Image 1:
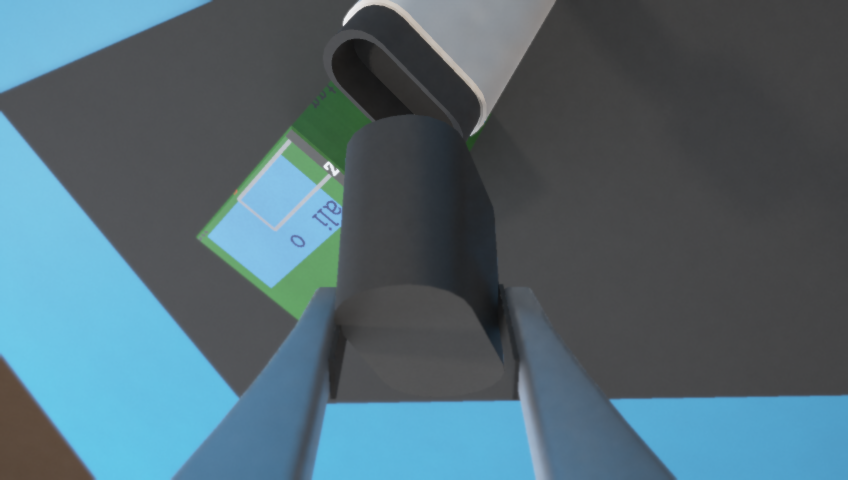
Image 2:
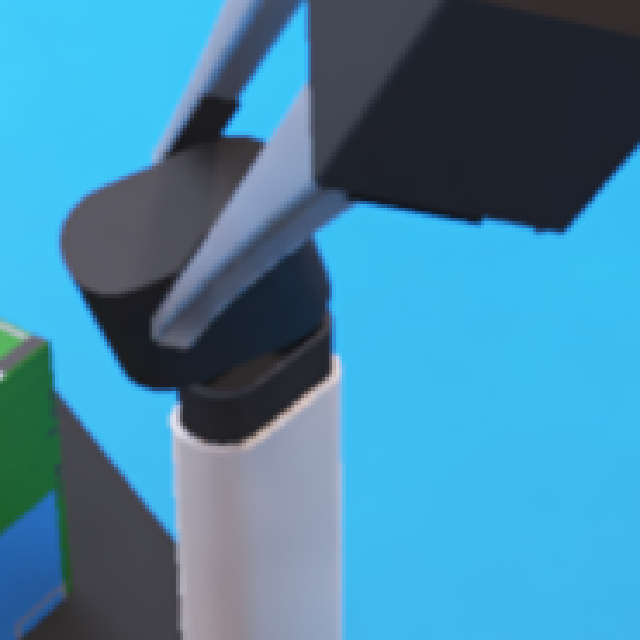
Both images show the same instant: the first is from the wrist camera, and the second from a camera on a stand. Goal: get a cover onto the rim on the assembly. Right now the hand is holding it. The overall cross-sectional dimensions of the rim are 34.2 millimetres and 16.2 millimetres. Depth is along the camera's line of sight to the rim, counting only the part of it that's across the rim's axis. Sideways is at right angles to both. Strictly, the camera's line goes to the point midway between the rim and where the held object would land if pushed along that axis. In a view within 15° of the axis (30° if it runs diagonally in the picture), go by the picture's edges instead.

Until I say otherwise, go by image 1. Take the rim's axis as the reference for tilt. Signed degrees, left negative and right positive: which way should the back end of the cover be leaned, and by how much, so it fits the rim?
-24°
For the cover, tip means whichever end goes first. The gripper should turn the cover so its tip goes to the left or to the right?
So the tip goes to the right.
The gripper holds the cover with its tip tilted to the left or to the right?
The tip is tilted to the left.
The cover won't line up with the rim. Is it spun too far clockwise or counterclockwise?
It's spun 33° too far clockwise.
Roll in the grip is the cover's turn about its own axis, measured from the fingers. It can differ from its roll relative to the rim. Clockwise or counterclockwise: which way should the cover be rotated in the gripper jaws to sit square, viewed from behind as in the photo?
Clockwise
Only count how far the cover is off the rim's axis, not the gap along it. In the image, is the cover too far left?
No
